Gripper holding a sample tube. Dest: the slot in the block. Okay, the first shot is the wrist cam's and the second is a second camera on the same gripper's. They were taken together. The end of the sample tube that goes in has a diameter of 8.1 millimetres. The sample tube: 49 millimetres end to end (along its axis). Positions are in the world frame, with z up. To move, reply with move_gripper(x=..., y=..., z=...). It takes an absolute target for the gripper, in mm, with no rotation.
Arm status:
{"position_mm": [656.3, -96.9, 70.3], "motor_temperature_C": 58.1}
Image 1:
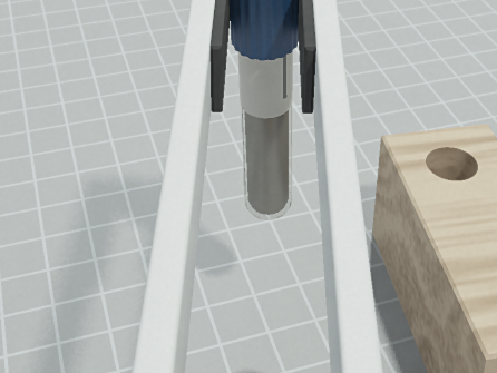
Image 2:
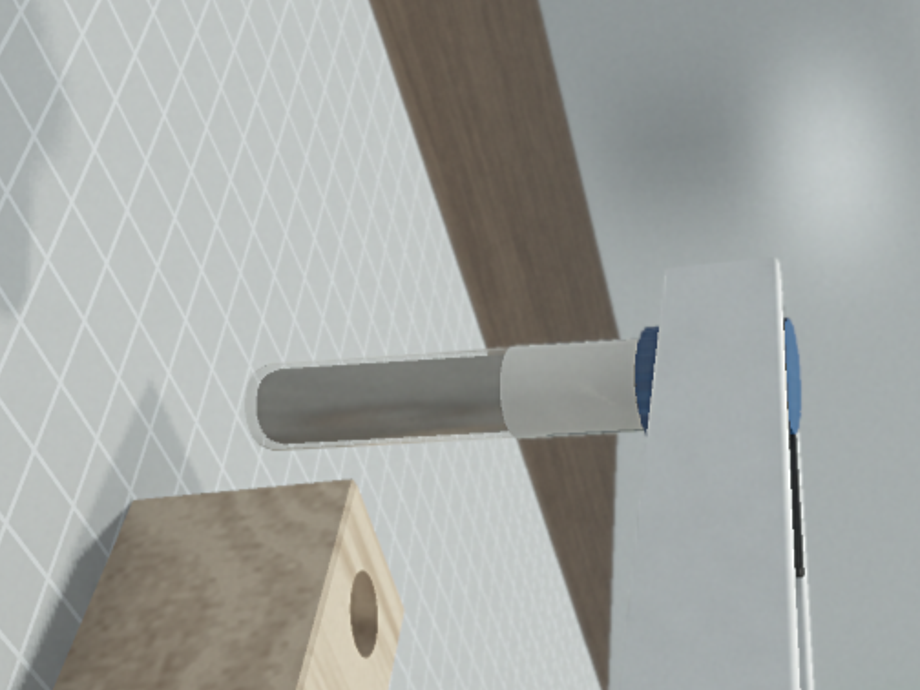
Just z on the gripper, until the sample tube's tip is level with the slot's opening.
move_gripper(x=656.3, y=-96.9, z=68.7)
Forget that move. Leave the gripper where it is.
move_gripper(x=656.3, y=-96.9, z=70.3)
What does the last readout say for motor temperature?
58.1 C
